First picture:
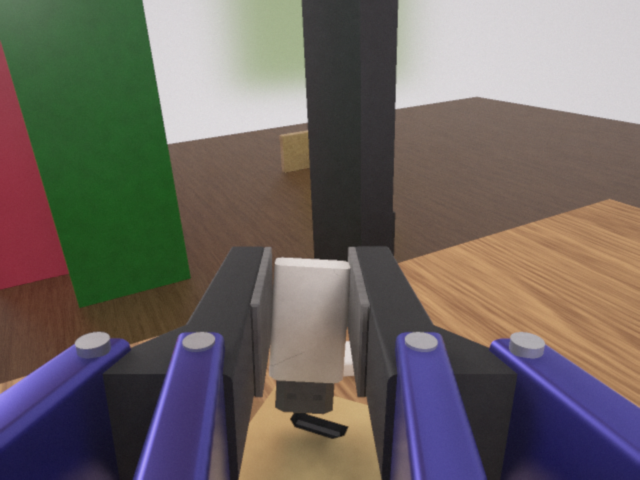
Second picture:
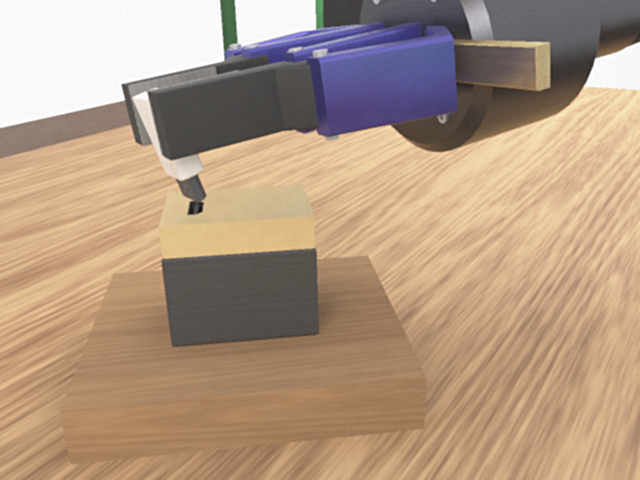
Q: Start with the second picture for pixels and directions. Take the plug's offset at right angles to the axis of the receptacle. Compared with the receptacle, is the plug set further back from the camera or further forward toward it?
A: Further forward
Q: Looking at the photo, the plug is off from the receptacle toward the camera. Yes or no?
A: Yes
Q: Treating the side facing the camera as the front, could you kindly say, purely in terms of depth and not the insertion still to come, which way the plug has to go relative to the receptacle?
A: Toward the back
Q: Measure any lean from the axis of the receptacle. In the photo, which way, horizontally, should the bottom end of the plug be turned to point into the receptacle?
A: Left
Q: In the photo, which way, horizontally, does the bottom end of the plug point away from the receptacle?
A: Right
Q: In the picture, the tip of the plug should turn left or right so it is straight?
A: left
